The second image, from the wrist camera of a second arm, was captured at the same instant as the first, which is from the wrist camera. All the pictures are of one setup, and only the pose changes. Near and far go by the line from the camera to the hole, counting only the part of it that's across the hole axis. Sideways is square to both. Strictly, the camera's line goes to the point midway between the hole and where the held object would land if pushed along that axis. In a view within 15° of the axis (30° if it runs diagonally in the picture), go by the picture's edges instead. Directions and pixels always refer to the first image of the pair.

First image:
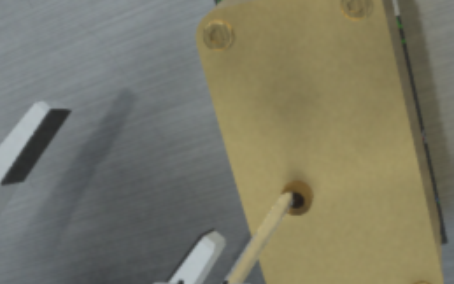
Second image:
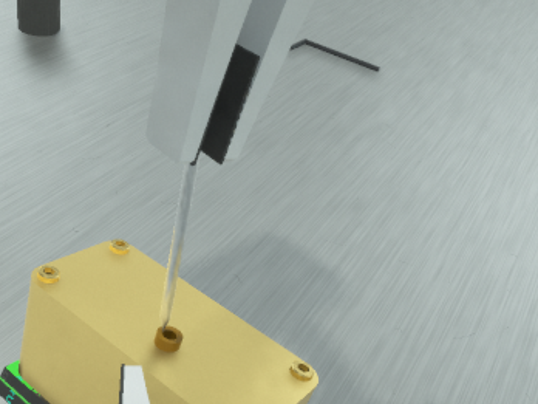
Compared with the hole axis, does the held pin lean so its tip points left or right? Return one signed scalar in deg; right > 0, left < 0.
7
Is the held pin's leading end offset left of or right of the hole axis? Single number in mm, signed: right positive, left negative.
-1
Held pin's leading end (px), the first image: (291, 192)
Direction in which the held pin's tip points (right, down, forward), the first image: [0.16, -0.37, 0.92]
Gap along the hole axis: 0 mm

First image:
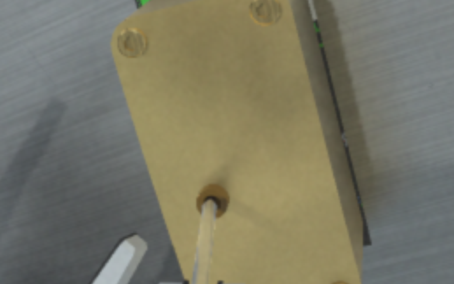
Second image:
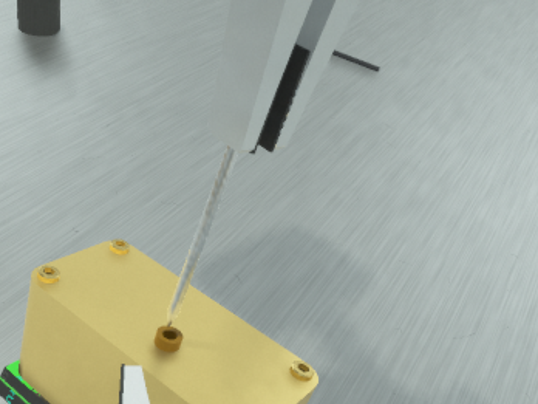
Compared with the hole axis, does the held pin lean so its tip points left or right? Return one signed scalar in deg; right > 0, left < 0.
-5
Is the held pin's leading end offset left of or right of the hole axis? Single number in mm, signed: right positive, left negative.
-1
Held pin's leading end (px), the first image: (210, 200)
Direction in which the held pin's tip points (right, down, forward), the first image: [-0.12, -0.34, 0.93]
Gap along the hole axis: 1 mm

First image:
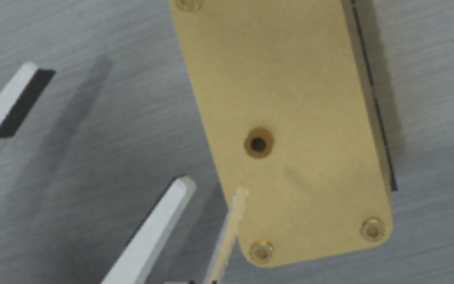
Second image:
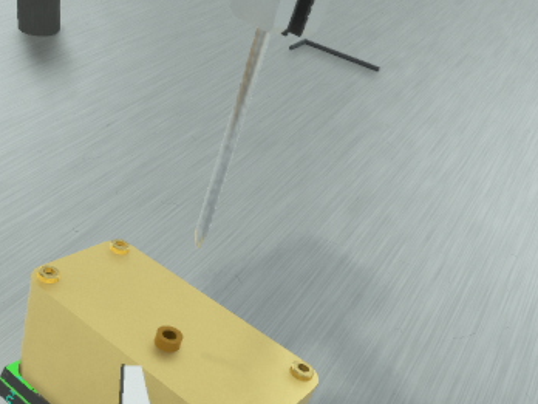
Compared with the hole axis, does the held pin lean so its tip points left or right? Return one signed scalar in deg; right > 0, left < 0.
0
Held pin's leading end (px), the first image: (244, 185)
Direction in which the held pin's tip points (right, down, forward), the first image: [0.00, -0.40, 0.92]
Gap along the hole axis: 27 mm

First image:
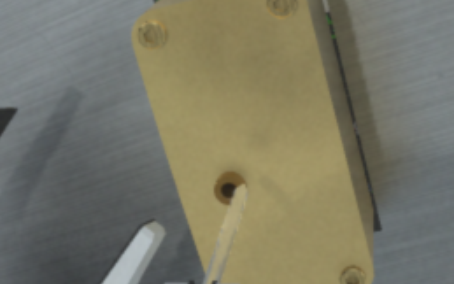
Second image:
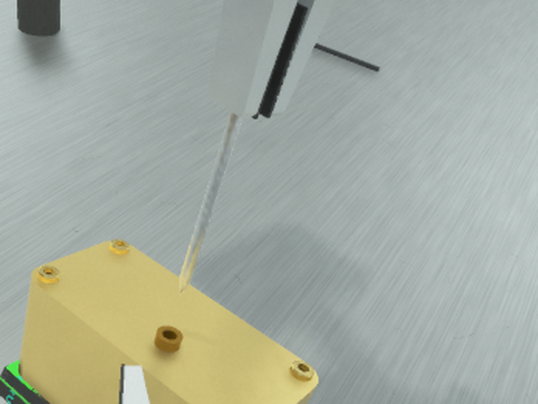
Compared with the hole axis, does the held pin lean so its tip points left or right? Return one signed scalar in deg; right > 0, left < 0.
0
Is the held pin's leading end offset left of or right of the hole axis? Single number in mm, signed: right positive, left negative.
3
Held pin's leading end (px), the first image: (243, 185)
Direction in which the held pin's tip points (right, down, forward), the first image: [0.00, -0.40, 0.92]
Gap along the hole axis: 9 mm

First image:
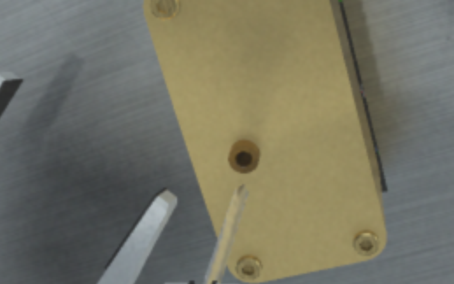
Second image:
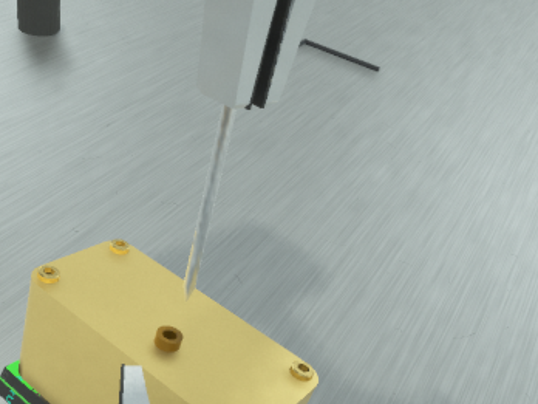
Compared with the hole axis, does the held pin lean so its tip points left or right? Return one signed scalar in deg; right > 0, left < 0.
3
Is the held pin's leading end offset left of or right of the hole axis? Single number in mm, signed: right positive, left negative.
1
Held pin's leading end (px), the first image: (243, 185)
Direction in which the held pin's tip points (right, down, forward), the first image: [0.00, -0.40, 0.92]
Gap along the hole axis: 12 mm

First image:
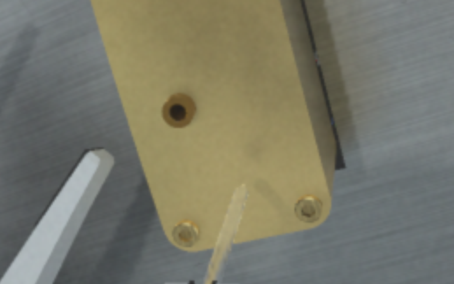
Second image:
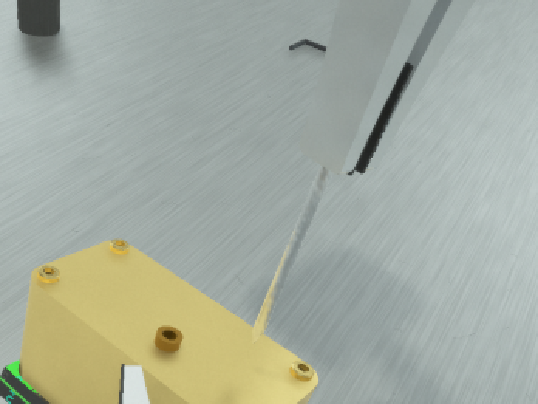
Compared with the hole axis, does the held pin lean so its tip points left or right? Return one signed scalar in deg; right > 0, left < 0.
0
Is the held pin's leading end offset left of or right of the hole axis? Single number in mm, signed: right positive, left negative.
21
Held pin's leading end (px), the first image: (243, 185)
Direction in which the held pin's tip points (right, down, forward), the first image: [0.00, -0.40, 0.92]
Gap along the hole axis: 5 mm
